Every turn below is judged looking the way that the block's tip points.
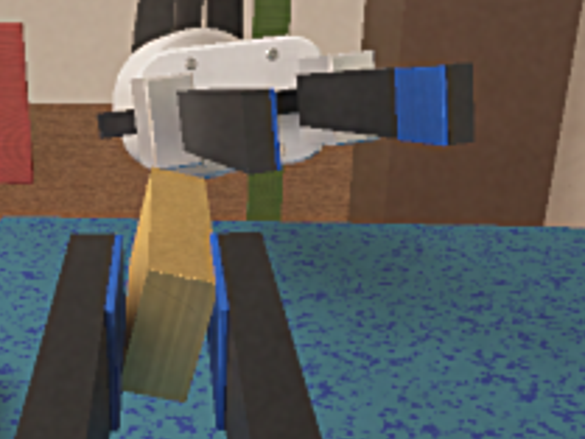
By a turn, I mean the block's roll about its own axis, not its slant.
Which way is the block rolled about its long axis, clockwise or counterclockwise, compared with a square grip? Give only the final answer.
Clockwise

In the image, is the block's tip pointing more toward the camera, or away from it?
Away

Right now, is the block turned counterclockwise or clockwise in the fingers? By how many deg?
Clockwise, 13.4°
